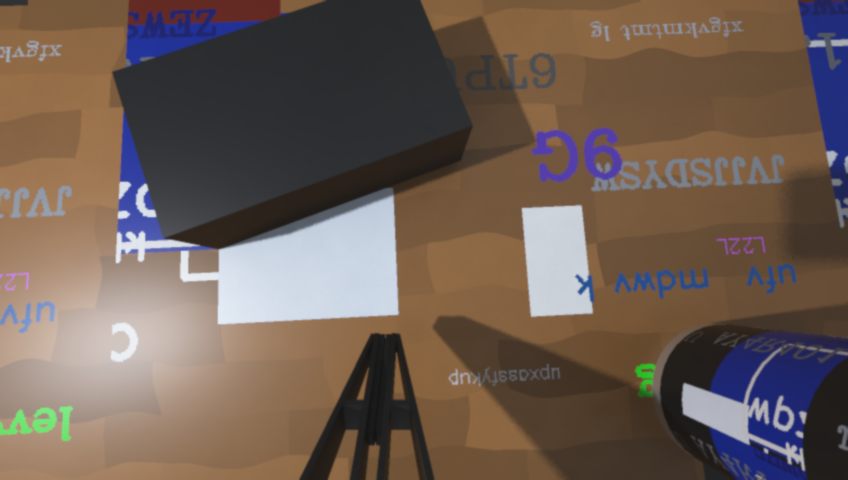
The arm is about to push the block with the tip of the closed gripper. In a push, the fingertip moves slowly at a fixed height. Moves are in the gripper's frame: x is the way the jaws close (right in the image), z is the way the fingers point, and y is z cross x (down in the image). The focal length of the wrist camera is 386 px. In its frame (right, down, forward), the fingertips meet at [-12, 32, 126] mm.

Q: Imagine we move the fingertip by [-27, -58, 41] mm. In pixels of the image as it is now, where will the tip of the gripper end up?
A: [310, 128]

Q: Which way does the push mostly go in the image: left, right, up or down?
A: up

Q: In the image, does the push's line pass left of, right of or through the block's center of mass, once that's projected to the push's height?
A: Through it

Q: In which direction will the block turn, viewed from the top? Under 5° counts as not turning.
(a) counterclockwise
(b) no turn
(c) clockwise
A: b

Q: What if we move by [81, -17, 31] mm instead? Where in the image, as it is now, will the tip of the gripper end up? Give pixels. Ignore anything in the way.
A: [604, 248]

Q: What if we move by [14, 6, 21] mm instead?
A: [427, 314]

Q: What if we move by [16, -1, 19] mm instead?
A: [434, 300]

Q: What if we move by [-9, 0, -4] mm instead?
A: [354, 347]

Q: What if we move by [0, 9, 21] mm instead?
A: [389, 320]
